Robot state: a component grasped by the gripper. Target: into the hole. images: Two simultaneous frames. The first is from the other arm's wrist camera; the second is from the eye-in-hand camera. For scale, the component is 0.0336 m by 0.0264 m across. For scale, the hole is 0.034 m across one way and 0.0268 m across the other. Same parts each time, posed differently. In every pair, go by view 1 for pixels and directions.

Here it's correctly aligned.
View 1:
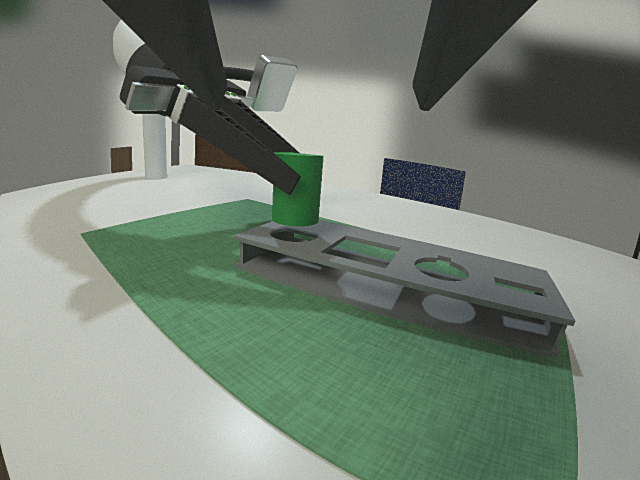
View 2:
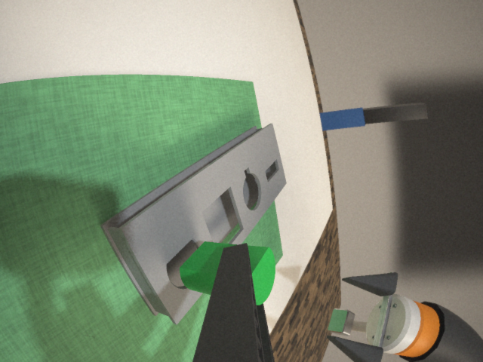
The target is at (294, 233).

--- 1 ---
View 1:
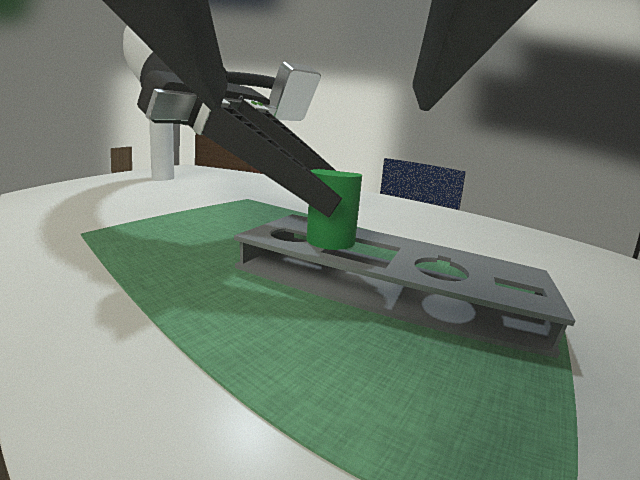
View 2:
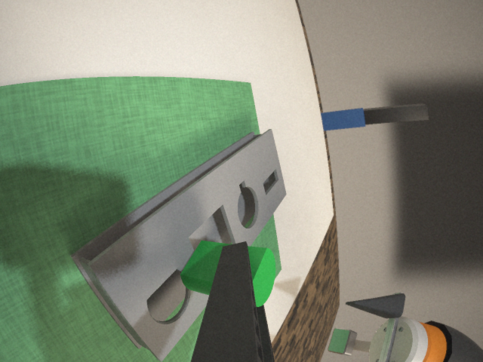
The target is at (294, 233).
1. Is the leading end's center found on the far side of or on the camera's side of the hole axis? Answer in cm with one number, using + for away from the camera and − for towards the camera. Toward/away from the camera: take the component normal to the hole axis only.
-1.23
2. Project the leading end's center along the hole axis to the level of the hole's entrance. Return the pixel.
(330, 241)
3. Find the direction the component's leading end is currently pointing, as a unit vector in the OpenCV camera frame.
[-0.07, 0.94, 0.34]

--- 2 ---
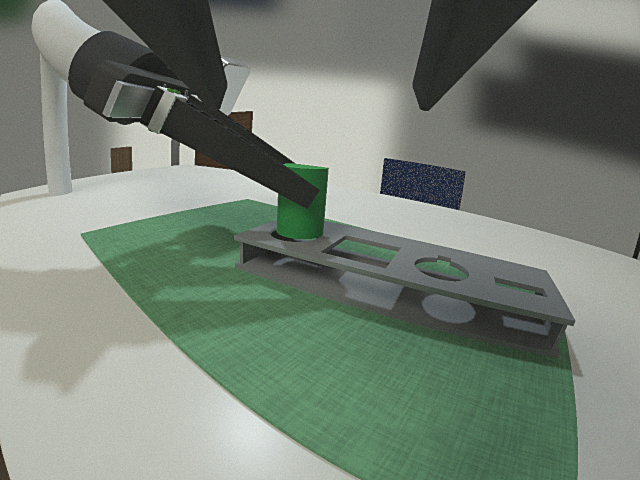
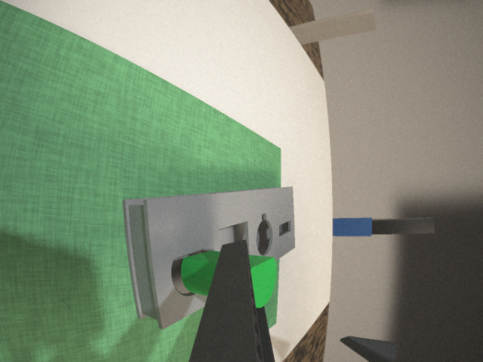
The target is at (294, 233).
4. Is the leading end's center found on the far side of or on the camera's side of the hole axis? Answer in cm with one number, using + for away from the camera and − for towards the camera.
-0.24
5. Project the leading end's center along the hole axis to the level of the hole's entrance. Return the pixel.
(299, 234)
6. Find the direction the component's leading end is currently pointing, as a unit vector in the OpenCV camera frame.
[-0.08, 0.94, 0.32]

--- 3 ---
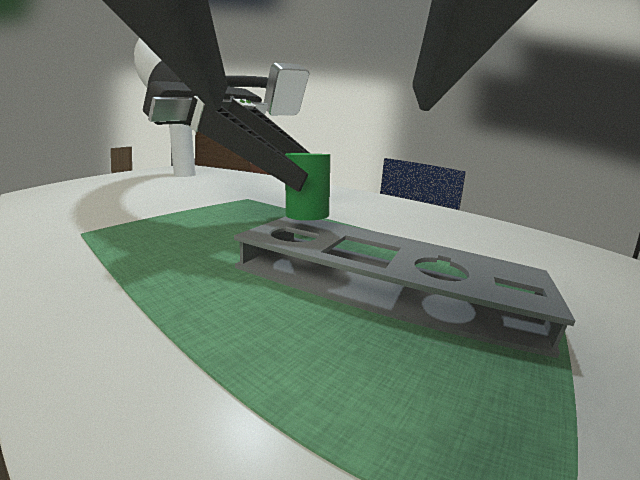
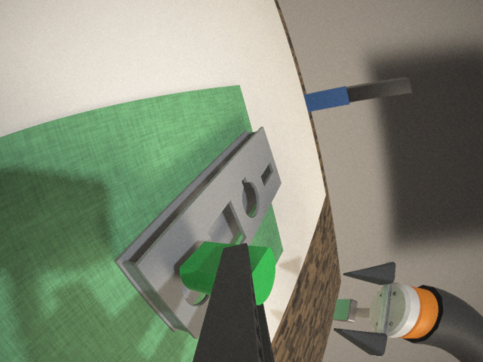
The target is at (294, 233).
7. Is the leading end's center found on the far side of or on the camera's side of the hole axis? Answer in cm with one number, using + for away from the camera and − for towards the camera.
1.71
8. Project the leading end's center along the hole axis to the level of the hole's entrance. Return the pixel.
(306, 227)
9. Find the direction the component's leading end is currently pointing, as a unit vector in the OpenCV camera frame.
[-0.01, 0.94, 0.33]

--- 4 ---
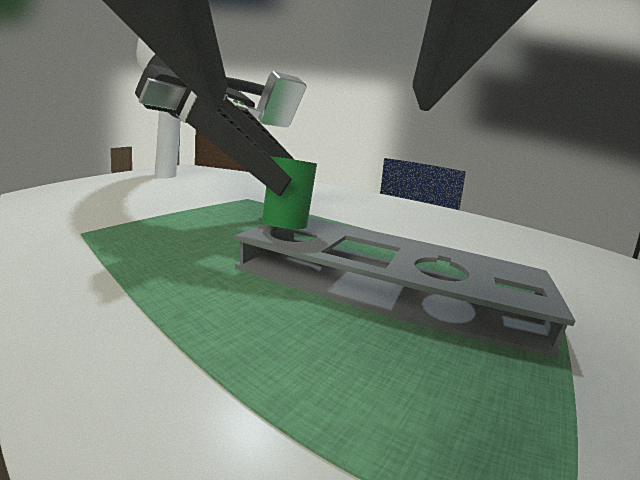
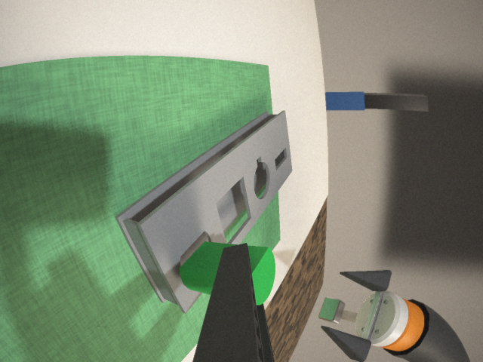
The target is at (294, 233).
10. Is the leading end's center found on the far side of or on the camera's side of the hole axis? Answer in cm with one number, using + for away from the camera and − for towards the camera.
0.44
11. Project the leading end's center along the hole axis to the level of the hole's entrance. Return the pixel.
(284, 231)
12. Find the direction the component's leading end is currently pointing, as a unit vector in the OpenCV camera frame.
[-0.16, 0.96, 0.23]

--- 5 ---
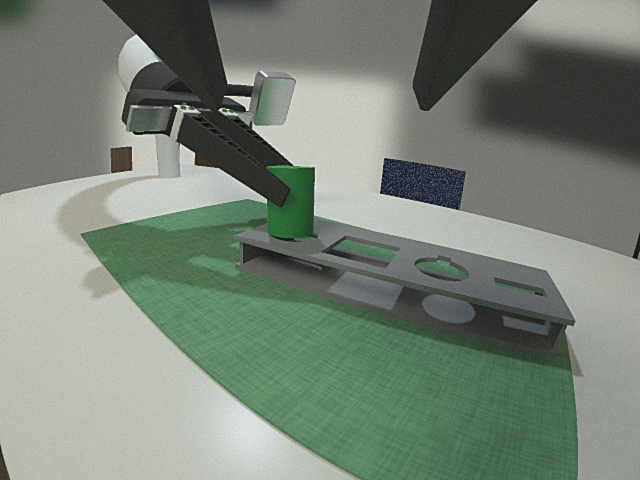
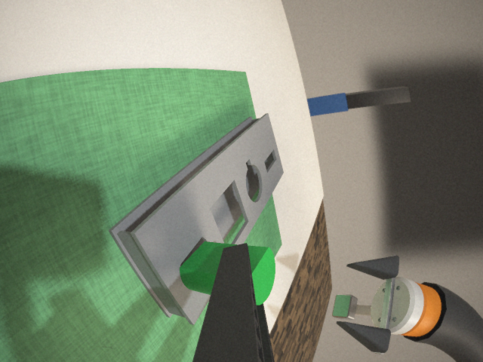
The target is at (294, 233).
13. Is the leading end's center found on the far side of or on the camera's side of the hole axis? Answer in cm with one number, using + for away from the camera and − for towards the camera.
0.13
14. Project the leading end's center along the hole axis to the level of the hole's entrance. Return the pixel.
(290, 232)
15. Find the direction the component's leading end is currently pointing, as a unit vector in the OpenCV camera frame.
[-0.02, 0.96, 0.29]
